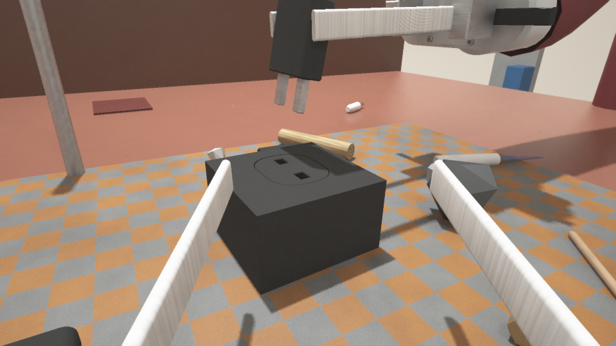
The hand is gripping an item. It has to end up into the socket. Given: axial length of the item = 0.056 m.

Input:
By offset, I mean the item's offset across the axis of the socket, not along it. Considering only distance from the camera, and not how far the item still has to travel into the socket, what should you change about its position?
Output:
Move it closer to the camera
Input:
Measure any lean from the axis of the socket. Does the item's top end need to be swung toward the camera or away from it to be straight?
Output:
The top end needs to be swung toward the camera.
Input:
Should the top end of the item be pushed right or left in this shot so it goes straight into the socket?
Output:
Left.
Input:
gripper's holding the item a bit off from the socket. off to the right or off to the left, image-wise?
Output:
to the left
